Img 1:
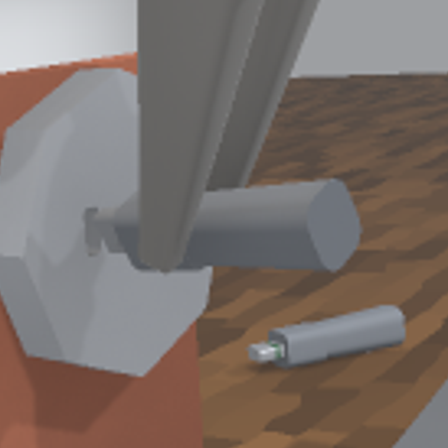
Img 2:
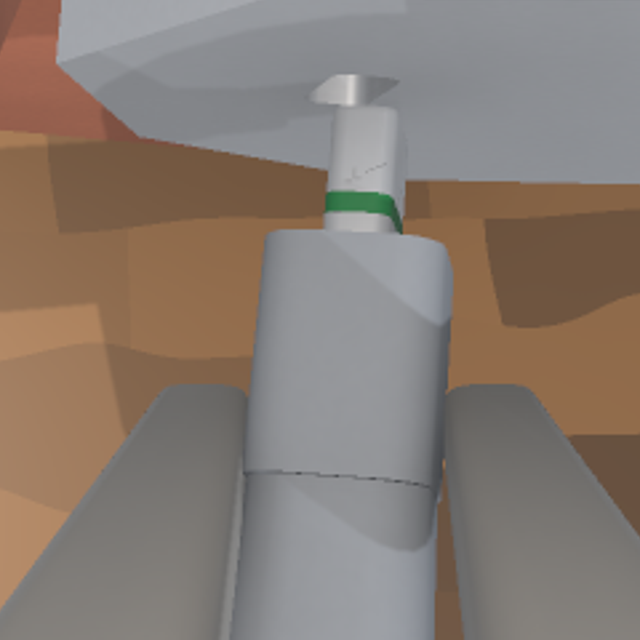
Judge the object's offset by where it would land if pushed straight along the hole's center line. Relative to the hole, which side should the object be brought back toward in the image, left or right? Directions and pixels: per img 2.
Left

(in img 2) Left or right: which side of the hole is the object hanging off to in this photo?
right

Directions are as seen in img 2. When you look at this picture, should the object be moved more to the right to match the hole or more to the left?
left

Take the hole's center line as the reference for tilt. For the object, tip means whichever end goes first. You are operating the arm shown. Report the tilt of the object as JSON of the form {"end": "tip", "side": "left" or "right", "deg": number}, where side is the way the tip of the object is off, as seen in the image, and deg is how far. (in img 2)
{"end": "tip", "side": "right", "deg": 2}

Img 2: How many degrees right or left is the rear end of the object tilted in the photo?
2° left.

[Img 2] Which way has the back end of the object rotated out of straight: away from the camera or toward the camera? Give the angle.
Toward the camera, 6°

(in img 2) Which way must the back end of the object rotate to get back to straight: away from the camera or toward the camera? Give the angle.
Away from the camera, 6°
